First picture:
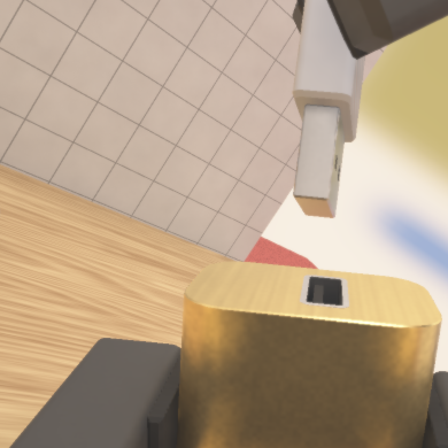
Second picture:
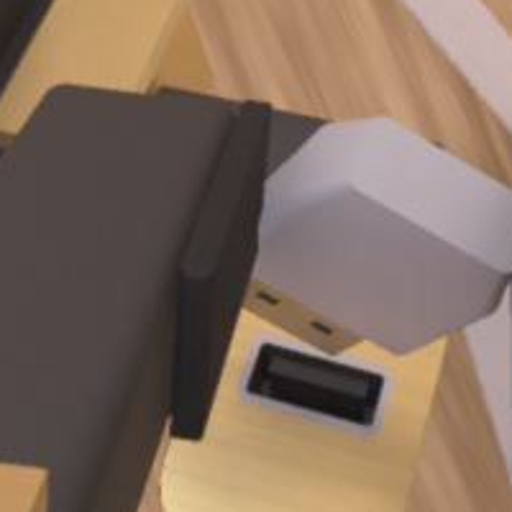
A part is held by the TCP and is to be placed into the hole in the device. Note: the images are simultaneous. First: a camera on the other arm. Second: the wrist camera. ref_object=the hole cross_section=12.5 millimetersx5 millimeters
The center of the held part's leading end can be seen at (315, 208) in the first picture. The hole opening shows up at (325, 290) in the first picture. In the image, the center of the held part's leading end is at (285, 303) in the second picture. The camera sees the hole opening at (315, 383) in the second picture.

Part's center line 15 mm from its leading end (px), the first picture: (329, 100)
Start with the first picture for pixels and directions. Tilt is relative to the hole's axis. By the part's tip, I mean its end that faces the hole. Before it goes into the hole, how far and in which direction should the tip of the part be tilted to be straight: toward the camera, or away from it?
20° away from the camera
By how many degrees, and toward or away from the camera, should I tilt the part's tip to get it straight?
20 degrees, away from the camera.
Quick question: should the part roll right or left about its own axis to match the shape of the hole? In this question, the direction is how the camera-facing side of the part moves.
Right
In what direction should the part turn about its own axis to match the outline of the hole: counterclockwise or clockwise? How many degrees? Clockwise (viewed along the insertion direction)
7 degrees counterclockwise
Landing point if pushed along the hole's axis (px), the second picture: (286, 347)
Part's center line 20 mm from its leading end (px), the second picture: (367, 246)
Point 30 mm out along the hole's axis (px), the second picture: (318, 266)
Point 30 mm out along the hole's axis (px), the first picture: (348, 73)
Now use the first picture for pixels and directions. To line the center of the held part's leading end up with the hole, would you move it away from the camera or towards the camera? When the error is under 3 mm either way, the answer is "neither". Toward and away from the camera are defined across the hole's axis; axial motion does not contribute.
Away
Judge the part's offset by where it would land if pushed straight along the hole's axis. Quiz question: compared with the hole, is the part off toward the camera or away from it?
Toward it
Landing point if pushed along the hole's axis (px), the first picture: (306, 296)
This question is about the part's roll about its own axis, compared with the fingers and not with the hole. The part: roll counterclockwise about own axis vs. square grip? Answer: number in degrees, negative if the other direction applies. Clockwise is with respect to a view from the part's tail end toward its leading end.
-16
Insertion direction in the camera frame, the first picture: [-0.10, 0.97, 0.22]
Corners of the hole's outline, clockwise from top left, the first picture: (309, 276), (341, 279), (343, 306), (305, 302)
